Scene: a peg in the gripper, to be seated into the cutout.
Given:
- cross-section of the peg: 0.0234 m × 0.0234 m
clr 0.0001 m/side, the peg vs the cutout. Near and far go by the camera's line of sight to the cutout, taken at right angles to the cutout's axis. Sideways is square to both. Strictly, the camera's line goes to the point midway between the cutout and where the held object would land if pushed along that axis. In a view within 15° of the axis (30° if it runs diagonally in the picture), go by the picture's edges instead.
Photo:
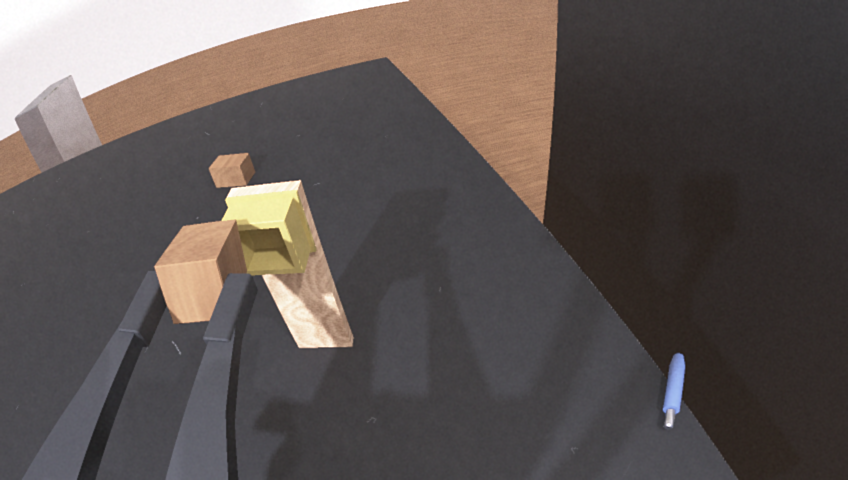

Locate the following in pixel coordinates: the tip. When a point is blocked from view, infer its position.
[215, 248]

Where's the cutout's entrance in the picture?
[262, 250]

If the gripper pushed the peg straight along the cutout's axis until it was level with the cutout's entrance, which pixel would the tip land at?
[220, 237]

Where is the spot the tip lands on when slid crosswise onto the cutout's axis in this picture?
[257, 262]

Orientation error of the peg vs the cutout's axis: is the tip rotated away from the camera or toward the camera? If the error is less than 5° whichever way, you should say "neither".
away

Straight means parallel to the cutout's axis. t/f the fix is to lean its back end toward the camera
false

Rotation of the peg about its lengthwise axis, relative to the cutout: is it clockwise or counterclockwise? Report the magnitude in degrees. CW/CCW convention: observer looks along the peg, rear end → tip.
clockwise, 5°

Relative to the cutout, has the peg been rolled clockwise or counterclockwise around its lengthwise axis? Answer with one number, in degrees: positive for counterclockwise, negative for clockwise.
-5
